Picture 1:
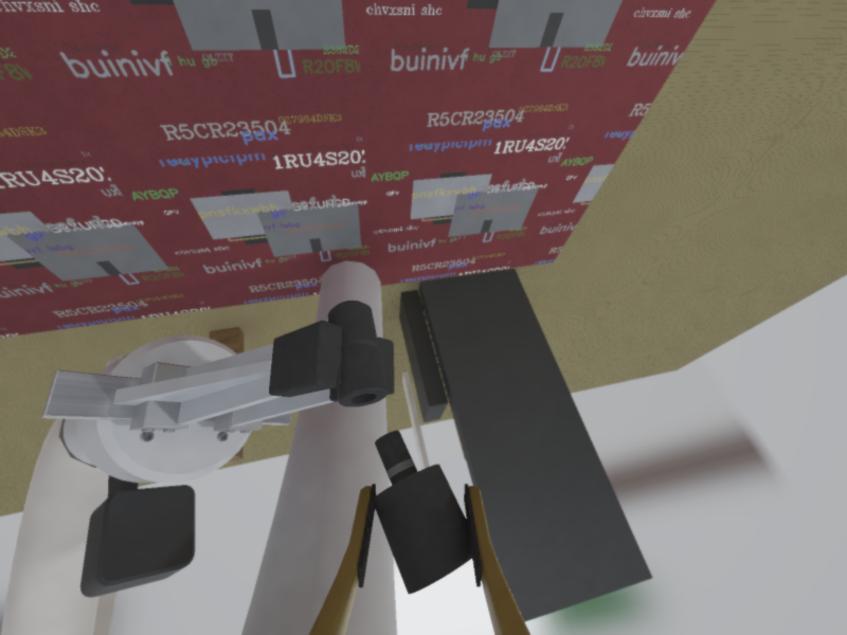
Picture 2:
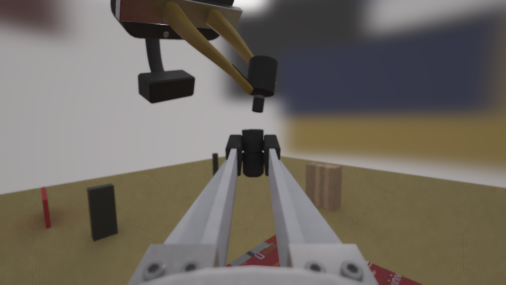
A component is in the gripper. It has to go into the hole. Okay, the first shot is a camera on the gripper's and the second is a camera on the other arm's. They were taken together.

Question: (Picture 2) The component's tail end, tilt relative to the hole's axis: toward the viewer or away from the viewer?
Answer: away
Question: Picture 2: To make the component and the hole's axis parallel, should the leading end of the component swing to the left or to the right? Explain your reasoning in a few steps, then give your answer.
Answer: Leading end at (257, 111)
30 mm back along its center line: (262, 70)
If it were straight, that would be at (256, 68)
The difference has a component of 5.8 px to the right
At about 1.41 px/mm, that's 5.8 / 1.41 = 4.1 mm
Its tail end leans asin(4.1 / 30) = 8° that way, so its leading end points to the left
=> right
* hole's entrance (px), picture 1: (363, 398)
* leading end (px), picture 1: (387, 436)
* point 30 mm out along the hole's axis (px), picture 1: (380, 505)
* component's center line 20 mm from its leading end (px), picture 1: (416, 505)
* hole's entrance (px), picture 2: (252, 129)
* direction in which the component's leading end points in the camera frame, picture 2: [-0.13, 0.99, -0.07]
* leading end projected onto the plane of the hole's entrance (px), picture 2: (257, 129)
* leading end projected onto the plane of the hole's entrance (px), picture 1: (379, 395)
